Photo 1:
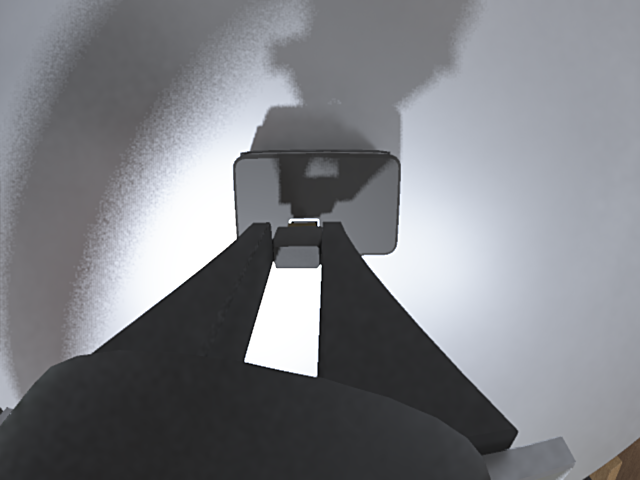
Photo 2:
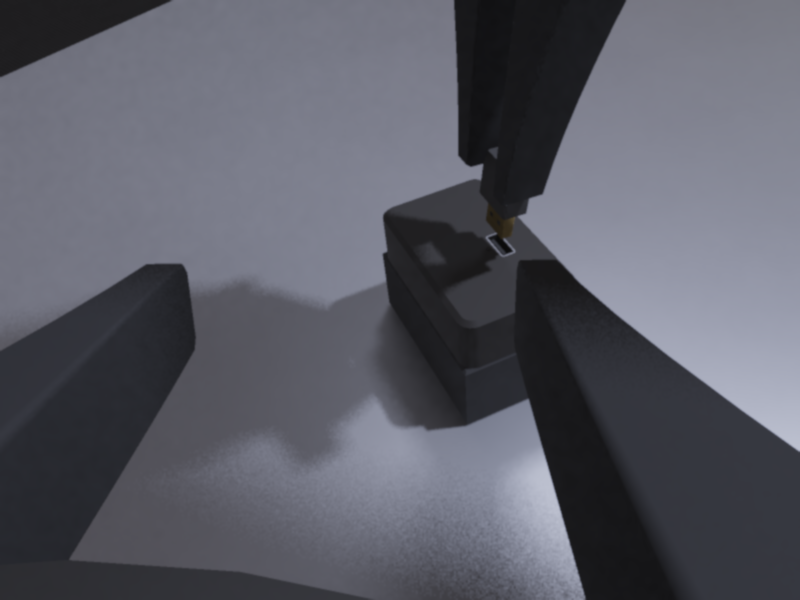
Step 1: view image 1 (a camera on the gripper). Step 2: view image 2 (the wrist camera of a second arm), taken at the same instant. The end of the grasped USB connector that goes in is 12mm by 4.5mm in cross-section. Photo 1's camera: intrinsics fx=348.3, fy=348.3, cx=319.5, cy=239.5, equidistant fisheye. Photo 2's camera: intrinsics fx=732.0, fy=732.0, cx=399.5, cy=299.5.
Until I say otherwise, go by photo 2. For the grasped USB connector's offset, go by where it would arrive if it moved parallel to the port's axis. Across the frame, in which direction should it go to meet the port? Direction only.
right
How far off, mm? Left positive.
1 mm
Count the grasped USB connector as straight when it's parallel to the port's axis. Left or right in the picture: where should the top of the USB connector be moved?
Left
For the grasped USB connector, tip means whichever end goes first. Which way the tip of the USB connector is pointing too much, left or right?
It points too much to the left.
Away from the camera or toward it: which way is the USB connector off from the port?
toward
